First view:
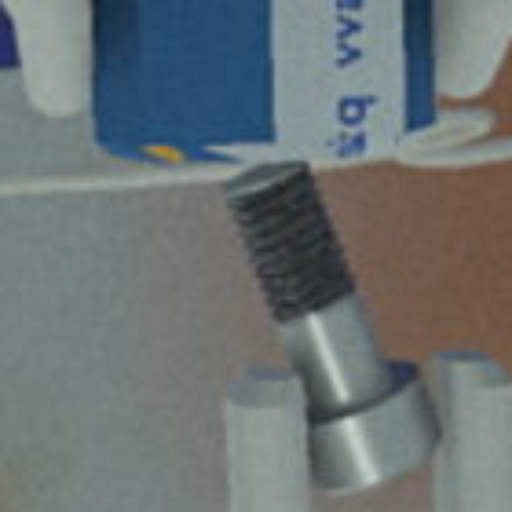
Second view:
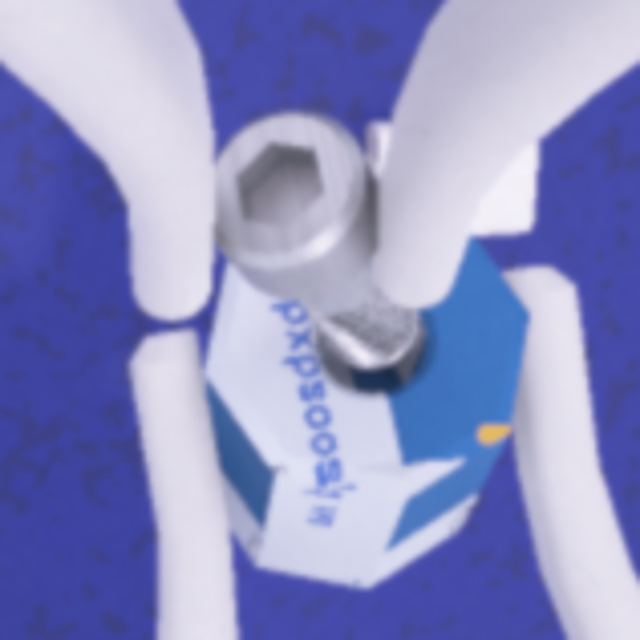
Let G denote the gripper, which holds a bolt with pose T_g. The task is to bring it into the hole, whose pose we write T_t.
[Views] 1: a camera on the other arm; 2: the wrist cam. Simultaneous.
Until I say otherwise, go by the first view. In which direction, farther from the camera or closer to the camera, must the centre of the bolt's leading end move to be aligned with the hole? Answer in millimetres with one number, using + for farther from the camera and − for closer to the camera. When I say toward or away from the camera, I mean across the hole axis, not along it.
-0.4

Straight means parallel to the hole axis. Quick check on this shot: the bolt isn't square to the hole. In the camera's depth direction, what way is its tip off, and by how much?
Toward the camera, 6.4°

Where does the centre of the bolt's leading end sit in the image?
(263,171)

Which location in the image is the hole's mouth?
(263,149)

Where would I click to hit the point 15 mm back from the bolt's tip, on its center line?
(326,332)

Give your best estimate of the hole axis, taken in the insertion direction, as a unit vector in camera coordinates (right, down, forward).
[-0.04, -0.98, -0.20]

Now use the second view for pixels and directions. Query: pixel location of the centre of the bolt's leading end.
(374,325)

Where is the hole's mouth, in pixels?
(371,338)

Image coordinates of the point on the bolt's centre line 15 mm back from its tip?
(326,254)

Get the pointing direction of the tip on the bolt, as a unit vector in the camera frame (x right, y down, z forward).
[0.36, 0.21, 0.91]

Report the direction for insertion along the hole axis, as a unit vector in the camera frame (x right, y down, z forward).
[0.01, 0.21, 0.98]

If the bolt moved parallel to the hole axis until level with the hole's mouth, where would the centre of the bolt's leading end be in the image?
(371,333)

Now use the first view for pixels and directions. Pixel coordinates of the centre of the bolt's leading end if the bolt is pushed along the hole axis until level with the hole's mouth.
(262,149)
